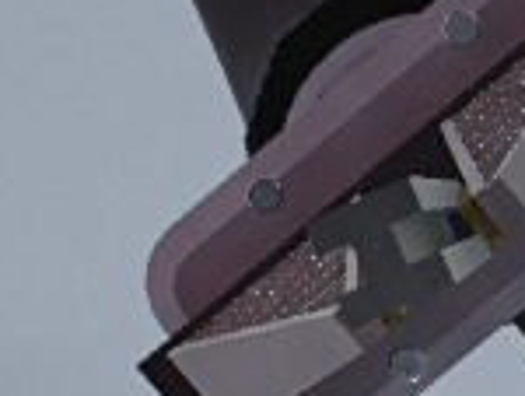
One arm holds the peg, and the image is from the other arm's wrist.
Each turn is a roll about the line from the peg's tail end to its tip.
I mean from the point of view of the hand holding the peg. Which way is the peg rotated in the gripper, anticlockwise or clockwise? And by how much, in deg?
anticlockwise, 15°

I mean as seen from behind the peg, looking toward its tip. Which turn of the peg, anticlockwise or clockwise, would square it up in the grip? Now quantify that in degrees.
clockwise, 15°

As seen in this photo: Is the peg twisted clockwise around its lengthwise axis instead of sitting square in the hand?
yes
